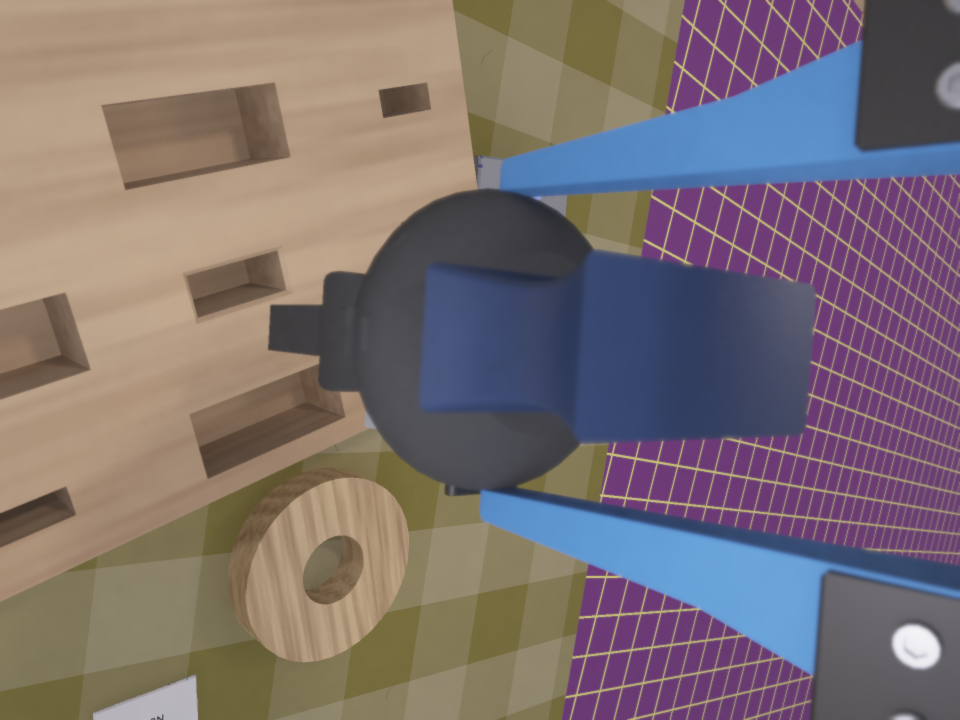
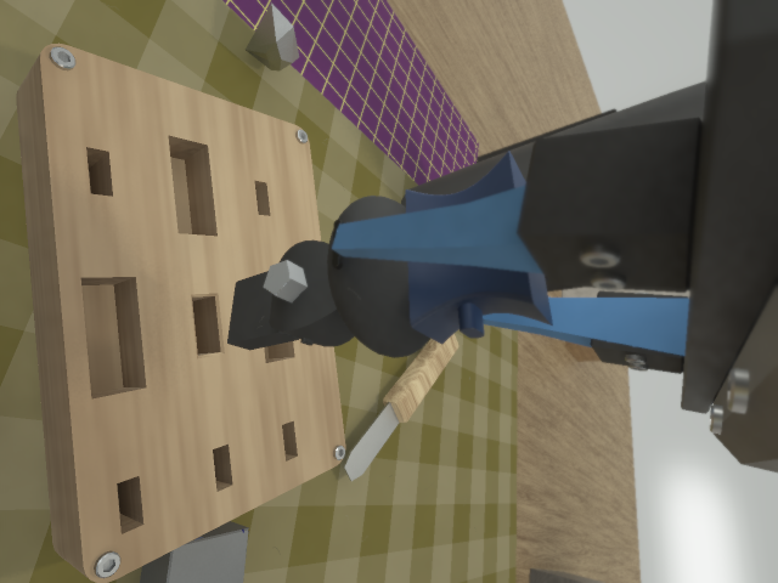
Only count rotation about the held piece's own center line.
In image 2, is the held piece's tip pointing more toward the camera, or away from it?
away

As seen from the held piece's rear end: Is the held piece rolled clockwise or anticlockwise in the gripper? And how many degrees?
0°
